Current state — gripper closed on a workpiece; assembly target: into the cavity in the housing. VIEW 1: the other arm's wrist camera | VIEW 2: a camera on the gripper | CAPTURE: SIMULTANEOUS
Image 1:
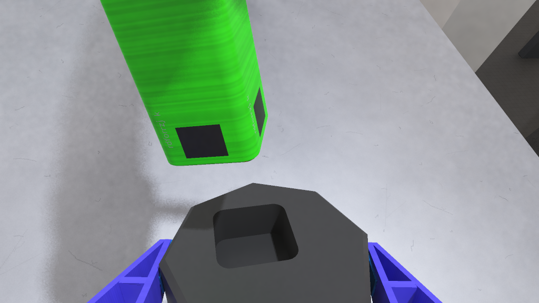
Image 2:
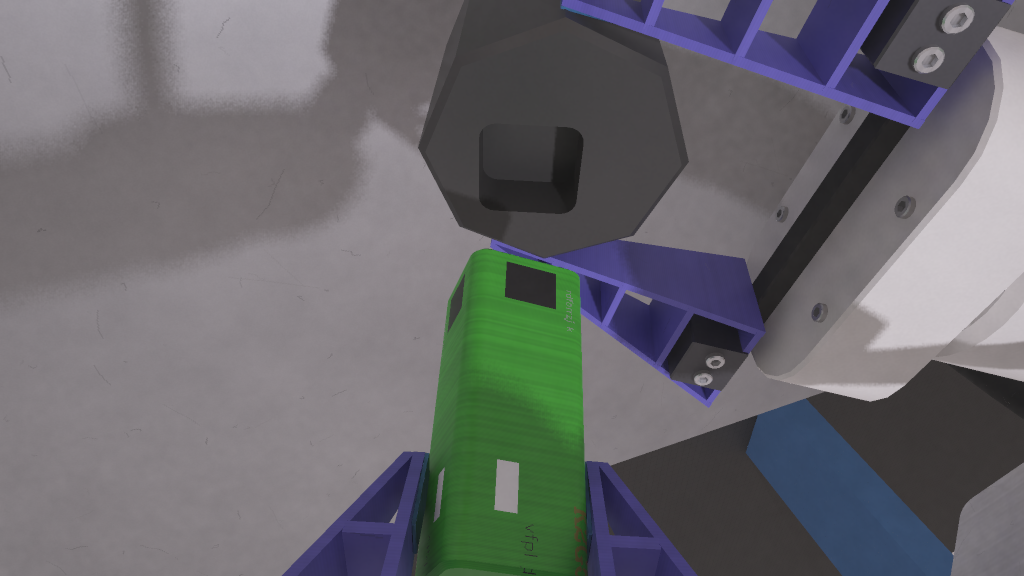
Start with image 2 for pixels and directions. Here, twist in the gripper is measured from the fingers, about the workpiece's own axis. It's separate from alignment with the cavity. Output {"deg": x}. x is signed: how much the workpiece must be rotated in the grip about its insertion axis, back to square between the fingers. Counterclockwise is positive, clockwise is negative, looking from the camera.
{"deg": 18}
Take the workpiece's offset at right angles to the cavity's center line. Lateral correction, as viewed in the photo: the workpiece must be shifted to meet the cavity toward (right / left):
Right
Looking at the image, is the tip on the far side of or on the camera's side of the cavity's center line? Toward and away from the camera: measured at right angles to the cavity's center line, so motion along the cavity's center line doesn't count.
far side
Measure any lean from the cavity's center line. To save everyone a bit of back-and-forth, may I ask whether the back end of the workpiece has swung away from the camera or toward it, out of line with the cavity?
Away
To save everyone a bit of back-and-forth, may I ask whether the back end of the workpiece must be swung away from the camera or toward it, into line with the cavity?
Toward
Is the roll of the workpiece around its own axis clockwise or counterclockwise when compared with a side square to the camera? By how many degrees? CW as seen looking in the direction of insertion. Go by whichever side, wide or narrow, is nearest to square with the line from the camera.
clockwise, 18°
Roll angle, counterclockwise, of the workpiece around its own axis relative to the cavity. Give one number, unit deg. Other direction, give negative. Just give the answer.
-18
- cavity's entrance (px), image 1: (253,232)
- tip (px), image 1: (221,138)
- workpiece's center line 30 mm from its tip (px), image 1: (187,22)
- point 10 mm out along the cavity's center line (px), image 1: (253,208)
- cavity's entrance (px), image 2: (529,171)
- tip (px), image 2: (511,288)
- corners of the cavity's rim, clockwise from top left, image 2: (479,122), (585,128), (574,214), (478,209)
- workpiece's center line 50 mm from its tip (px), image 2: (500,530)
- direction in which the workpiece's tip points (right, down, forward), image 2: [0.04, -0.80, 0.60]
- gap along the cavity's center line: 33.5 mm
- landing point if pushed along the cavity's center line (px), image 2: (517,197)
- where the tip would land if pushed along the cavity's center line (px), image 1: (227,230)
